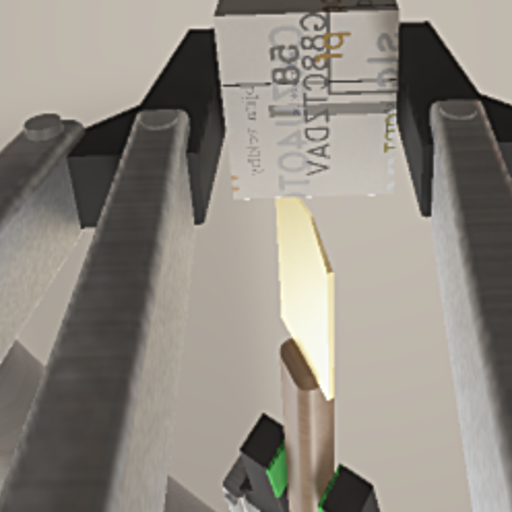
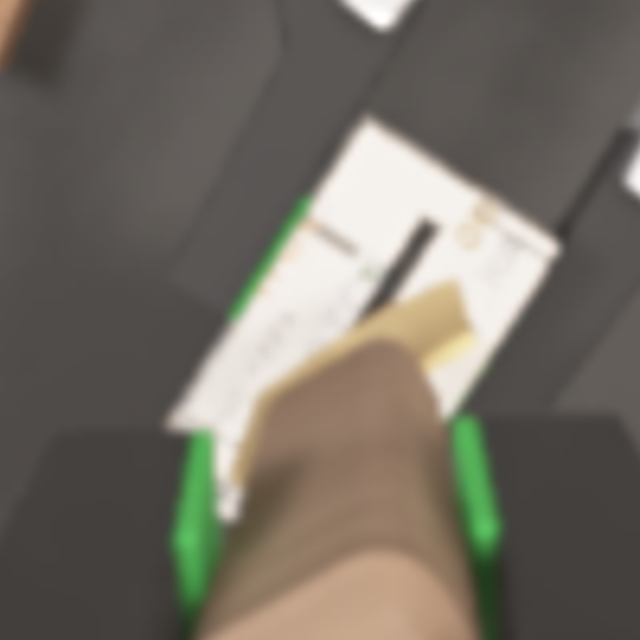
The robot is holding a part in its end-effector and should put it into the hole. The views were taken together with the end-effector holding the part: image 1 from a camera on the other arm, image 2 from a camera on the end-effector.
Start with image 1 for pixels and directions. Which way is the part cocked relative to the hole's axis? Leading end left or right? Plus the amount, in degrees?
1 degree right

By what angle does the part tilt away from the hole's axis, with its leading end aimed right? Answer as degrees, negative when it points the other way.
1

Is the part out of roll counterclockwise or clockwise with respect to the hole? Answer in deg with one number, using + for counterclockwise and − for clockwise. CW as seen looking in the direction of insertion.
-26

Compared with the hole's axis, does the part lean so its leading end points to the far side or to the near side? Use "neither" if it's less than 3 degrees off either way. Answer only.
neither

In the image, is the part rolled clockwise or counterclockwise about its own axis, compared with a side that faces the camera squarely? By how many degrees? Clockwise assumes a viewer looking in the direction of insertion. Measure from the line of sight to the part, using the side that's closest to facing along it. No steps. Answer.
25 degrees clockwise

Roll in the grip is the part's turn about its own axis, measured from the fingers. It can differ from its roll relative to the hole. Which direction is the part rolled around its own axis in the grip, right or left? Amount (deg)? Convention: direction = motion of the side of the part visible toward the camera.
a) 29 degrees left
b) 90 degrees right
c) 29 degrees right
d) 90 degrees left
a

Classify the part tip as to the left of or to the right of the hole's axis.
Left

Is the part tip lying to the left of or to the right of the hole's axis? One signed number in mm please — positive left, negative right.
2
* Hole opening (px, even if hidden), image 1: (308, 134)
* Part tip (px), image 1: (301, 202)
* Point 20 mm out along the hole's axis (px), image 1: (311, 217)
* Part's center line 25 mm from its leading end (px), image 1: (304, 291)
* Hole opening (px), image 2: (373, 313)
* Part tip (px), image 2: (358, 328)
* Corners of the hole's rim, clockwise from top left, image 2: (422, 212), (444, 226), (325, 413), (303, 399)
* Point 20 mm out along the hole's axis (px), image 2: (376, 340)
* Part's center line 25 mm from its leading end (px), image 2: (355, 368)
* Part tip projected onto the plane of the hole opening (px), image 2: (357, 306)
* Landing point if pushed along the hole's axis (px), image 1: (297, 133)

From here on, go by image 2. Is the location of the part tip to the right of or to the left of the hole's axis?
Left
